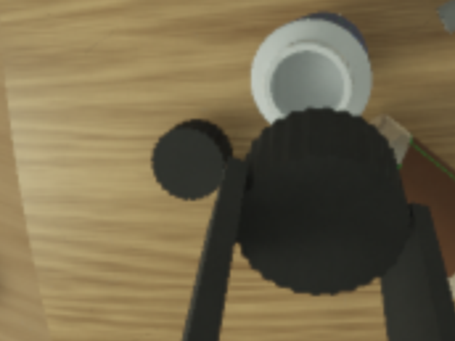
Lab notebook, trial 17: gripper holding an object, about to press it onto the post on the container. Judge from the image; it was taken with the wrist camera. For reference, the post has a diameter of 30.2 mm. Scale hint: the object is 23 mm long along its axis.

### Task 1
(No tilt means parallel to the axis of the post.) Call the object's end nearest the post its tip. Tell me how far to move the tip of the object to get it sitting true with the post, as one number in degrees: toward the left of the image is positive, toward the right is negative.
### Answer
-4.4°
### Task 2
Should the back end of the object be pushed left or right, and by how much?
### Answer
Left, 4.4°
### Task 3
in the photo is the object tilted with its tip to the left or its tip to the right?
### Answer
left
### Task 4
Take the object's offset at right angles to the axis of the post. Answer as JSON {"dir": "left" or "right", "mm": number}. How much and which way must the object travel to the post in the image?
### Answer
{"dir": "left", "mm": 7.8}
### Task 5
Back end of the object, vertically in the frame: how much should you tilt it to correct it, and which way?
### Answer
14.5°, up
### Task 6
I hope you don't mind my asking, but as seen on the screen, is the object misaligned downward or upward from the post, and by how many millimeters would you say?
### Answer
Downward, 12.7 mm
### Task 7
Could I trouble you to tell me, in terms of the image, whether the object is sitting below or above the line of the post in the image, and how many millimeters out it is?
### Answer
Below, 12.7 mm
